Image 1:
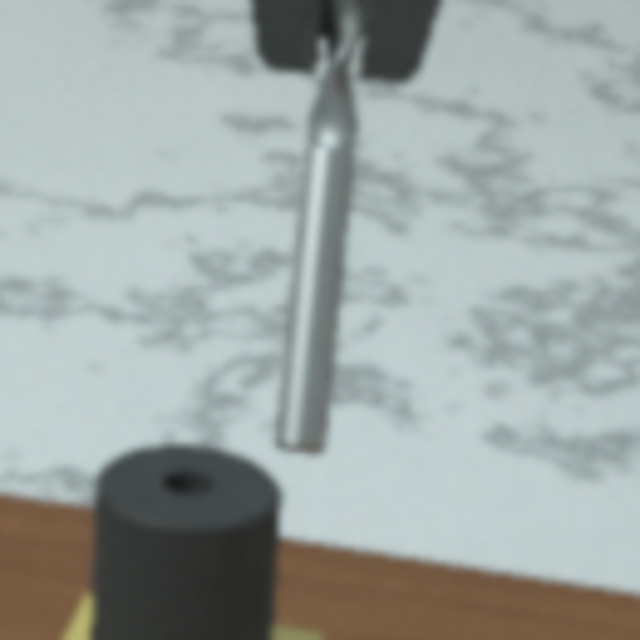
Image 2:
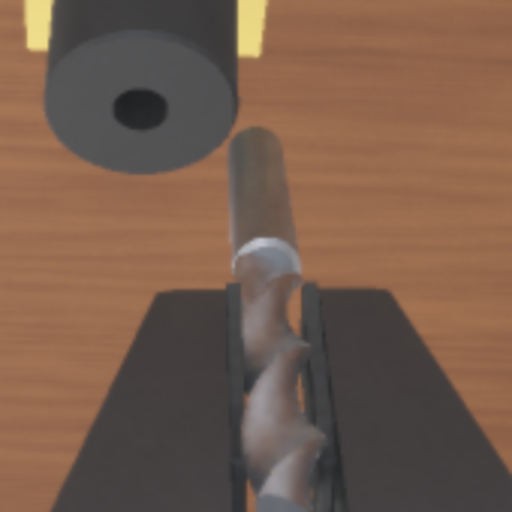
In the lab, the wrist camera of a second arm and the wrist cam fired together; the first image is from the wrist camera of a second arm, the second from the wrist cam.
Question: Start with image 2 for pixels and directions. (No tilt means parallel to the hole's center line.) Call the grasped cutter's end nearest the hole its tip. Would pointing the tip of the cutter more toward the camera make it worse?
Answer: No
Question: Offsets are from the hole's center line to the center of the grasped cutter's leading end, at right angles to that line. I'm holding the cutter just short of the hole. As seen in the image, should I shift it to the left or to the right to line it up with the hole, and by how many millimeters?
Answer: To the left, 9 mm
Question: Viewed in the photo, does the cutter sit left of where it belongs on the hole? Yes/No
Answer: No
